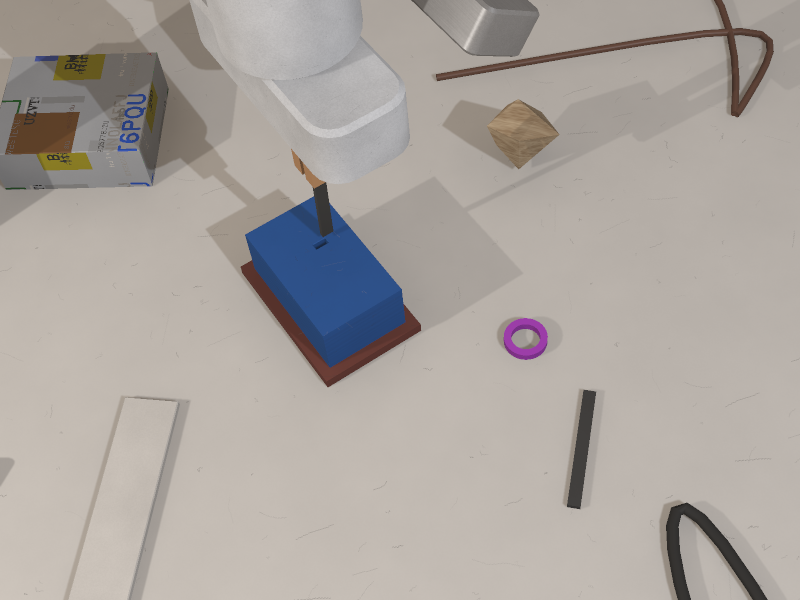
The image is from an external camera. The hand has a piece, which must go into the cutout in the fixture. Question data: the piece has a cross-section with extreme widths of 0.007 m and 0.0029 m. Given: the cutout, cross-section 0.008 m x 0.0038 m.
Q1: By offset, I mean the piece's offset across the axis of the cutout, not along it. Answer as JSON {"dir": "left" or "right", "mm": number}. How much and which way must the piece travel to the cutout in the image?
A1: {"dir": "left", "mm": 4.6}
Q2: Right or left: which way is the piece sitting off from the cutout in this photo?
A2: right
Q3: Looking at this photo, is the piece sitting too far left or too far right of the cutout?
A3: It's sitting too far right.
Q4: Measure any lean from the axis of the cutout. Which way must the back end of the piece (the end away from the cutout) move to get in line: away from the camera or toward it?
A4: Away from the camera
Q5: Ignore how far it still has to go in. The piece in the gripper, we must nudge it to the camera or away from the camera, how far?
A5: To the camera, 3.9 mm.
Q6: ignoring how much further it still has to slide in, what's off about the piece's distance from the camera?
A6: it's too far
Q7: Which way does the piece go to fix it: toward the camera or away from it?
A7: Toward the camera, 3.9 mm.
